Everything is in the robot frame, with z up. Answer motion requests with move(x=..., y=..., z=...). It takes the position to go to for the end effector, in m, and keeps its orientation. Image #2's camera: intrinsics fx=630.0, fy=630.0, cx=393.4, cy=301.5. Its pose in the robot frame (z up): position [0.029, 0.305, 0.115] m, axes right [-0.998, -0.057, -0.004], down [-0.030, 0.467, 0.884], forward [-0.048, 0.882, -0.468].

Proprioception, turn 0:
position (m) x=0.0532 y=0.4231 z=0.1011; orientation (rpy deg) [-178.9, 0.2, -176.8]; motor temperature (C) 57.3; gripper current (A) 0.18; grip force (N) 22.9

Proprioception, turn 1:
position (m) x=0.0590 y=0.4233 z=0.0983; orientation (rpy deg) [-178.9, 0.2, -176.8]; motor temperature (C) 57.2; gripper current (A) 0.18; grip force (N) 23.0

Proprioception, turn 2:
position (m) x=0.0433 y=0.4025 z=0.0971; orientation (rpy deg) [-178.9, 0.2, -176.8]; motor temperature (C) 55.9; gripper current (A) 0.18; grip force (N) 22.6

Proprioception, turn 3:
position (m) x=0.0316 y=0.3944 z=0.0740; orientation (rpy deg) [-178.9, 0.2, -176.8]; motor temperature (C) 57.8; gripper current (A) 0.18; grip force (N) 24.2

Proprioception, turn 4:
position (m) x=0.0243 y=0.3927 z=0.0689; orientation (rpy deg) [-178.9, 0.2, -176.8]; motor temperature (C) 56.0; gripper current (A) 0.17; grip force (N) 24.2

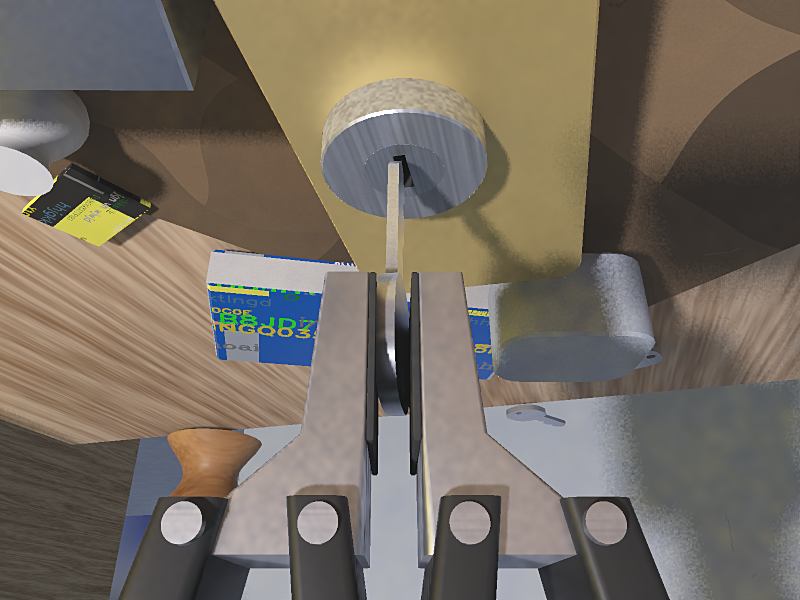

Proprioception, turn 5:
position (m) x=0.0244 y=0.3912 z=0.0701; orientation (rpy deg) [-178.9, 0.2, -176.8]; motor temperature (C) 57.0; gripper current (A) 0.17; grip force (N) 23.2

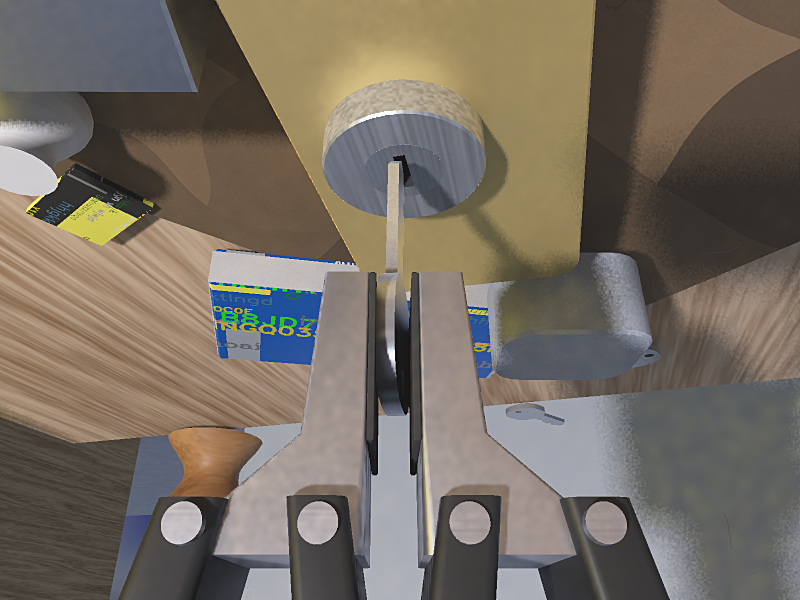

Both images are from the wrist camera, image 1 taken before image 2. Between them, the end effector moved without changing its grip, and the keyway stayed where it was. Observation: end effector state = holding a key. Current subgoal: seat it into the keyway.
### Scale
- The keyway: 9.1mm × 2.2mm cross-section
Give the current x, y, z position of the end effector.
x=0.0244 y=0.3912 z=0.0701

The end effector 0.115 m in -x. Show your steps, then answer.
Now at x=0.0244 y=0.3912 z=0.0701
Move by x=-0.1150 y=0.0000 z=0.0000
x: 0.0244 - 0.1150 = -0.0906
y: 0.3912 + 0.0000 = 0.3912
z: 0.0701 + 0.0000 = 0.0701
Answer: move(x=-0.0906, y=0.3912, z=0.0701)

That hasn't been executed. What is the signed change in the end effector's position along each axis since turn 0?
x=-0.0288 y=-0.0319 z=-0.0310
